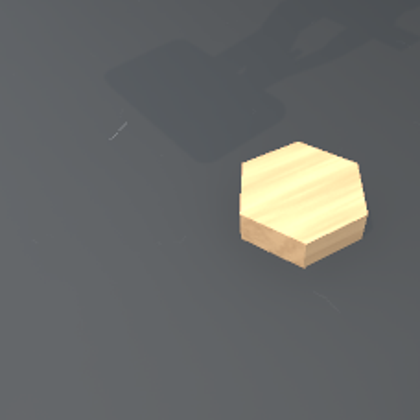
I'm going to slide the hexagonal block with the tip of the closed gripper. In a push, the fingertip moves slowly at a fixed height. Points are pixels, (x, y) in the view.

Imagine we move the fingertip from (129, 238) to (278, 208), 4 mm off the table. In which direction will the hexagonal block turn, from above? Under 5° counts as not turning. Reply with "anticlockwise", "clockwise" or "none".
none
